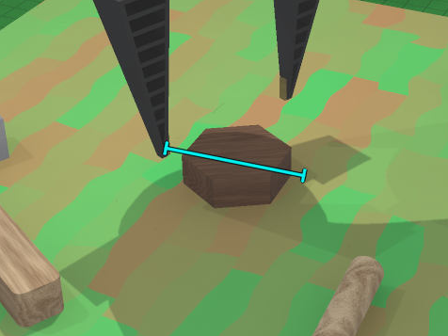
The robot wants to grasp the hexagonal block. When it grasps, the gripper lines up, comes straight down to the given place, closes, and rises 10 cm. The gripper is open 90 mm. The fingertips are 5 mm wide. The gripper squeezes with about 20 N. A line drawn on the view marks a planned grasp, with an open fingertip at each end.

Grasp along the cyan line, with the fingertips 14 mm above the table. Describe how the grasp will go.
It's held firmly, and lifts cleanly.
